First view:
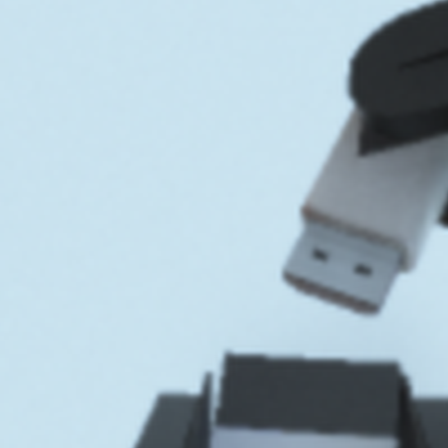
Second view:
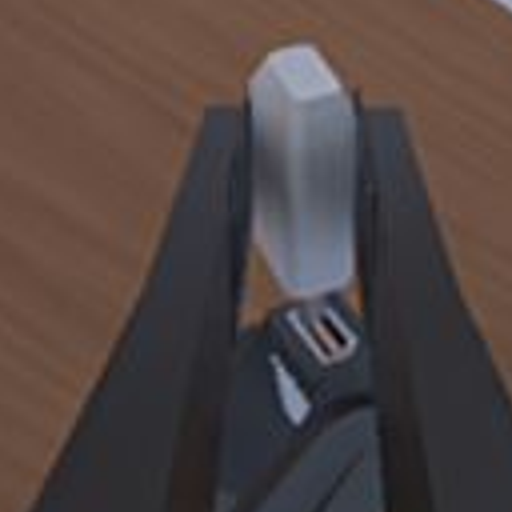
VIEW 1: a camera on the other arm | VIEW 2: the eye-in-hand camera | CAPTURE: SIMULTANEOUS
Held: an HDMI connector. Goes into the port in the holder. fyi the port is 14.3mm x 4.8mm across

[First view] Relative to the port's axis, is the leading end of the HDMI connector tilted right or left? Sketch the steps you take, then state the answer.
Leading end at [329, 297]
20 mm back along its center line: [386, 180]
If it were straight, that would be at [342, 170]
The difference has a component of 45.1 px right
At about 7.06 px/mm, that's 45.1 / 7.06 = 6.4 mm
Its tail end leans asin(6.4 / 20) = 19° that way, so its leading end points left
Answer: Left
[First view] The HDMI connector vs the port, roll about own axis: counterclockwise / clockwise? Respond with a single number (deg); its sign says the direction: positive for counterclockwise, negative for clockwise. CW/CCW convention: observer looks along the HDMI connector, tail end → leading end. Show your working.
Across its leading end, its midline runs from [282, 279] to [378, 314]
Matched to the port, that would run from [282, 280] to [378, 314]
So it's rolled about 0°
Answer: 0
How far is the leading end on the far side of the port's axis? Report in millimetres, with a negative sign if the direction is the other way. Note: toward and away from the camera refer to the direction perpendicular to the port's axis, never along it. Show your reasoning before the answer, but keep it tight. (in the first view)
The first view: leading end at [329, 297], port at [316, 376]
The second view: leading end at [301, 290], port at [323, 331]
Let g be the gap along the axis, d the offset away from the first view's camera, and s the offset to the right in the first view
s ≈ 0.7 mm
In the first view it looks 10.8 mm out along the axis: 0.93 g - 0.36 d = 10.8
In the second view it looks -2.4 mm across the axis (right is positive): 0.92 d + 0.4 s = -2.4
Solving: g = 10.5 mm, d = -2.9 mm
Answer: -2.9
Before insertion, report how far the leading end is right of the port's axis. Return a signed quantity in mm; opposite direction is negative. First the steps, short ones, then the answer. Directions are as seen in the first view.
Leading end at [329, 297], port at [316, 376]
Gap along the axis ≈ 10.4 mm
Pushed straight in, it lands at [322, 369]
Its miss has a component of 5.1 px right
Scale that way ≈ 7.74 px/mm
Offset = 5.1 / 7.74 = 0.7 mm
Answer: 0.7
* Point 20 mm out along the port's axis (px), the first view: [330, 243]
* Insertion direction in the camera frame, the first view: [-0.10, 0.74, -0.67]
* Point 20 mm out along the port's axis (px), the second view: [306, 234]
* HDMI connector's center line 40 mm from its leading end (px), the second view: [302, 111]
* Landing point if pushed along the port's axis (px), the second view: [310, 339]
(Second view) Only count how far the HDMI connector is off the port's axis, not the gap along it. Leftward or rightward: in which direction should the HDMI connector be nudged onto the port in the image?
Rightward
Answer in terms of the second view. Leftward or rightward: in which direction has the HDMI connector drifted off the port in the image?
Leftward
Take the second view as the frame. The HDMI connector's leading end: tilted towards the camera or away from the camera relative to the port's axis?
Away
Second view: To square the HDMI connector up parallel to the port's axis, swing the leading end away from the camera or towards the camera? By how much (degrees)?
Towards, 17°
